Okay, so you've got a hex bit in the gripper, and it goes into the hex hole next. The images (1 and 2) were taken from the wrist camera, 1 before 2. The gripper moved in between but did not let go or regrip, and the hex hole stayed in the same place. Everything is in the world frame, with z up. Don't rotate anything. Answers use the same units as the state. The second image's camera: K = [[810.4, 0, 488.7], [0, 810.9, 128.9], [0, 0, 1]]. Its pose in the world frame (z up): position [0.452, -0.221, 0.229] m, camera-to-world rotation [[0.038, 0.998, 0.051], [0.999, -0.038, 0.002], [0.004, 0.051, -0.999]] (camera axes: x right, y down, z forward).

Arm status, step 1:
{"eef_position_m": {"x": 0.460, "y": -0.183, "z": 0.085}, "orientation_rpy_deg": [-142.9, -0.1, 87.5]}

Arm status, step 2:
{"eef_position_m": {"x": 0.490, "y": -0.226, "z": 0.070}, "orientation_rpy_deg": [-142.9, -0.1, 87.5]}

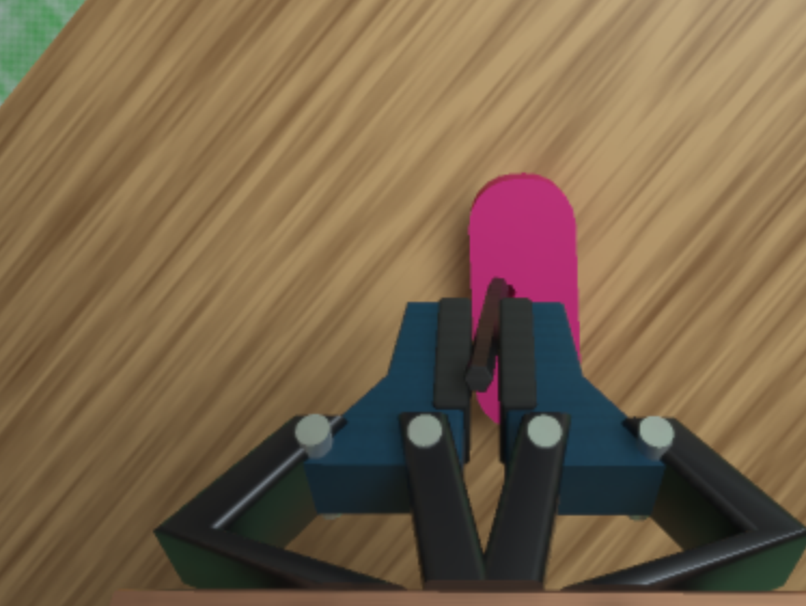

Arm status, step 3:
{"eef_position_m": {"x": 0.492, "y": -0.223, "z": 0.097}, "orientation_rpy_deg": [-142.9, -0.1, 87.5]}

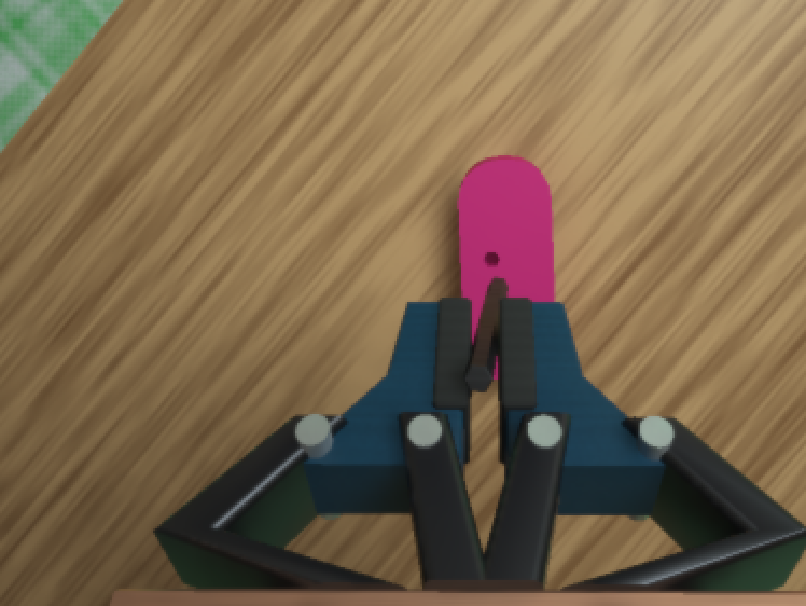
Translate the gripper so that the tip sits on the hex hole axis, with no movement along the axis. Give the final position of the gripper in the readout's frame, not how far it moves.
{"x": 0.498, "y": -0.224, "z": 0.097}

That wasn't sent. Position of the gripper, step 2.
{"x": 0.490, "y": -0.226, "z": 0.070}

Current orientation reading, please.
[-142.9, -0.1, 87.5]

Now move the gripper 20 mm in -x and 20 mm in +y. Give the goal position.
{"x": 0.472, "y": -0.203, "z": 0.097}
